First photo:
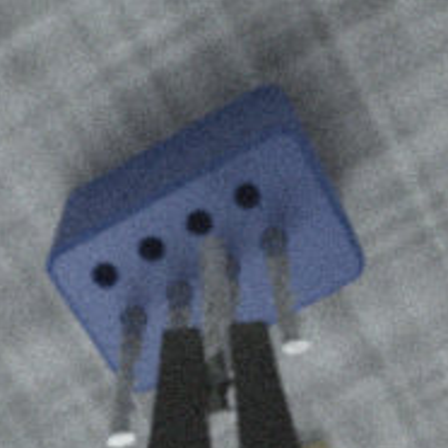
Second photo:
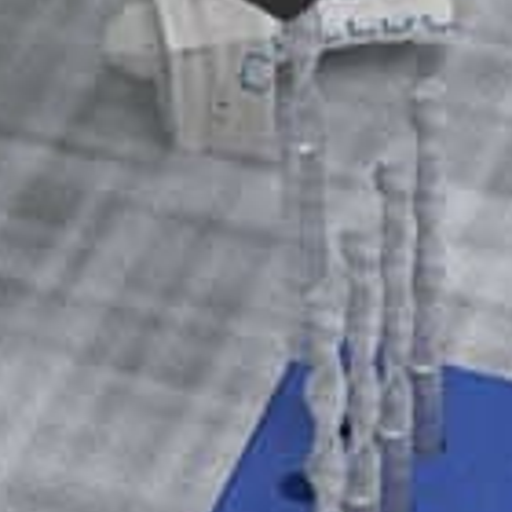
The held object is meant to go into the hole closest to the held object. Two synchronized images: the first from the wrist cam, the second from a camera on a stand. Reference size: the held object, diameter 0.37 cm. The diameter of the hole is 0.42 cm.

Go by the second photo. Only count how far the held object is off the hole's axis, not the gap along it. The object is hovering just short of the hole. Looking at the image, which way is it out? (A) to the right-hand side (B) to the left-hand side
A
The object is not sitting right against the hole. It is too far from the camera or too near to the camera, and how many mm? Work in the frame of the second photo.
Too far from the camera, by 2.0 mm.
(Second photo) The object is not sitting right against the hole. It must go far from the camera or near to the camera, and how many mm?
Near to the camera, by 2.0 mm.
